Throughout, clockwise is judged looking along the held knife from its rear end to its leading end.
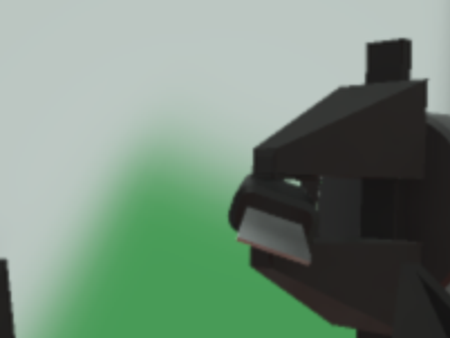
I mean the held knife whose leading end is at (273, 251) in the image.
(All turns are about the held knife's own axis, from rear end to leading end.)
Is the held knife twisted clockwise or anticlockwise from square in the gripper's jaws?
anticlockwise
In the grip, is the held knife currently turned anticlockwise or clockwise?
anticlockwise
